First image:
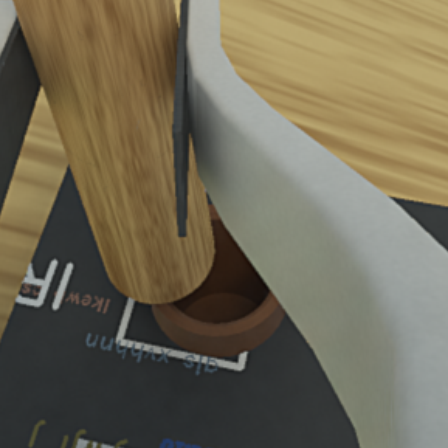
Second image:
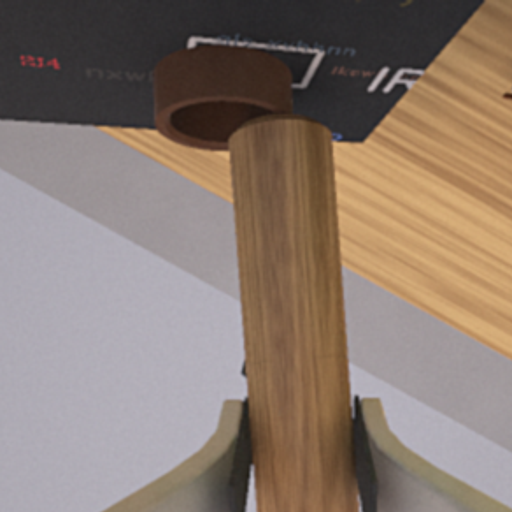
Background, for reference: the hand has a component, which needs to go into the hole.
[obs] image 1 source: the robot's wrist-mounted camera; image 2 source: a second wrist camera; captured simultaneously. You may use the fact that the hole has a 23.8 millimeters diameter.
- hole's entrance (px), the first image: (217, 266)
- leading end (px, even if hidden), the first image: (160, 256)
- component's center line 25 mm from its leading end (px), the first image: (144, 192)
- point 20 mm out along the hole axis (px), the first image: (213, 217)
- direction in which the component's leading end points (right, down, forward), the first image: [0.09, 0.66, 0.75]
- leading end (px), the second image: (279, 132)
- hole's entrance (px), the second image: (224, 126)
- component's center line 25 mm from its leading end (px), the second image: (288, 245)
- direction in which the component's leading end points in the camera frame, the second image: [-0.07, -1.00, -0.01]
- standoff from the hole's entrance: 0.5 mm
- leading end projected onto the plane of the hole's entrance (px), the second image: (279, 129)
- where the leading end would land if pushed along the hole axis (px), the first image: (160, 257)

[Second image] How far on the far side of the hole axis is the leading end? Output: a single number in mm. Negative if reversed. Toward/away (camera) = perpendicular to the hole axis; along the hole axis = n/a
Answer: 1.9

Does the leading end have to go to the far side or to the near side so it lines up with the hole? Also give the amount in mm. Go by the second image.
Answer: 1.9 mm to the near side

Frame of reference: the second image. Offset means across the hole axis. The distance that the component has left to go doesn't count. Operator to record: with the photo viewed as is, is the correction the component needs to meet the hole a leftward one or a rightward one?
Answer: Leftward

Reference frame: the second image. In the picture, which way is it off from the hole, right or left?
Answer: right

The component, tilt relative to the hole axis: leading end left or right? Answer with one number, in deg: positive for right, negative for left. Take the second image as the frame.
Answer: -2

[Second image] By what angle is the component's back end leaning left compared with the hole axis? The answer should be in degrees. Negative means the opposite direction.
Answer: -2
